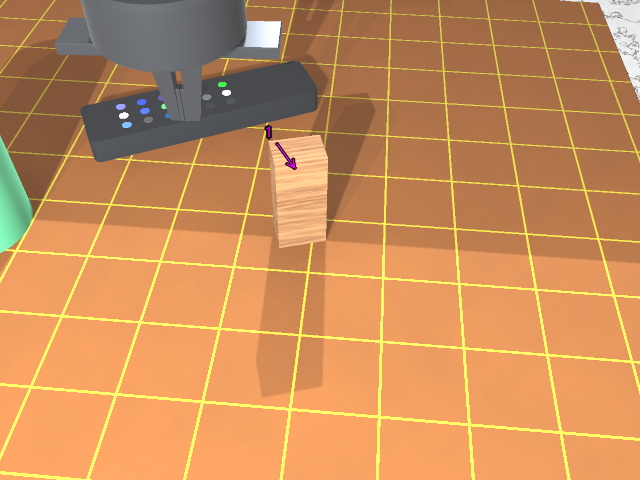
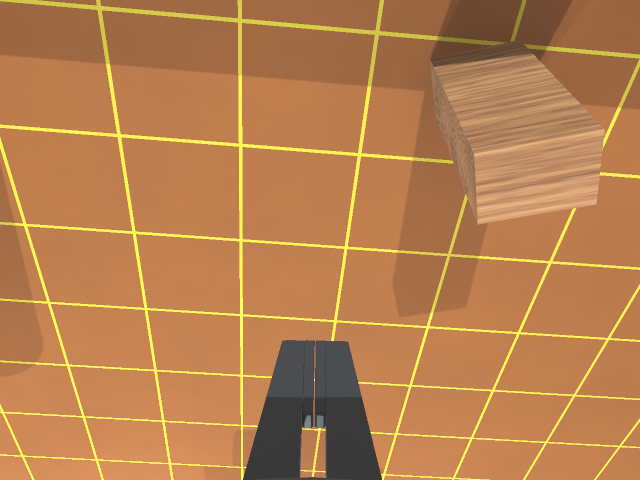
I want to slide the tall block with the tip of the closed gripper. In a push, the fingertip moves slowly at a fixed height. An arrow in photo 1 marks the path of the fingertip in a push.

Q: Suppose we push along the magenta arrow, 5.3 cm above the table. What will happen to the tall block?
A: It starts to tip over.
